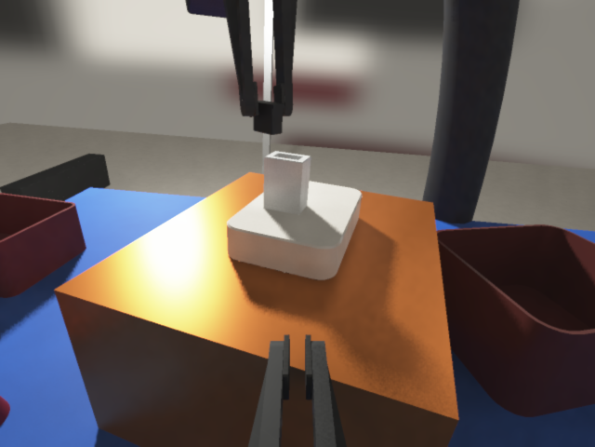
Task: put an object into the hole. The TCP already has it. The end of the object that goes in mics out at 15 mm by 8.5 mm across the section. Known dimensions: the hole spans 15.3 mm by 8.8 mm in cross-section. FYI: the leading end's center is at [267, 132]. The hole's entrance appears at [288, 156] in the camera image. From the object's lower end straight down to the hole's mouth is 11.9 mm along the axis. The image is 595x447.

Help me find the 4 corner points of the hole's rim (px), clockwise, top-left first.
[272, 156], [278, 152], [303, 156], [298, 160]

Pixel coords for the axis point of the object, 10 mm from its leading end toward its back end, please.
[267, 113]

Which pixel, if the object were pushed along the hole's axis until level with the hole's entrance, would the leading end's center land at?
[267, 153]

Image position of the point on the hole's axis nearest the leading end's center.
[289, 134]

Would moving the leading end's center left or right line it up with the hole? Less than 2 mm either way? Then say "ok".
Right

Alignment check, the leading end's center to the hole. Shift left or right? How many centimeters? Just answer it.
1.2 cm right

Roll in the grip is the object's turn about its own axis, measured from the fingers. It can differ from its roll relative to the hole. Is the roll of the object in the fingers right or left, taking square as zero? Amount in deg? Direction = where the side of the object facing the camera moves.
26 degrees right

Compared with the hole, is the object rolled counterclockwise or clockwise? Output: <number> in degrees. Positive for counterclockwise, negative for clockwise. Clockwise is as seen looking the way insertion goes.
-22

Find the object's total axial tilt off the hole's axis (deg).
0
